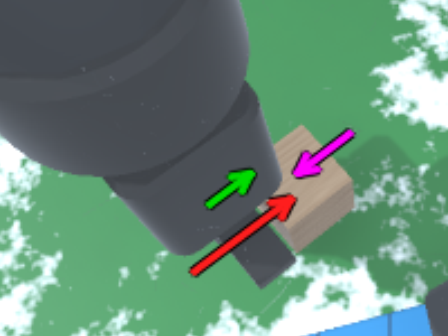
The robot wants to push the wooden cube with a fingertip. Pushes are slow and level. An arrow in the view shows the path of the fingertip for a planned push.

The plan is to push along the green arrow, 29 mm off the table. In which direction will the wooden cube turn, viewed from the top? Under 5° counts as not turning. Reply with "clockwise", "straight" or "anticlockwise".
clockwise
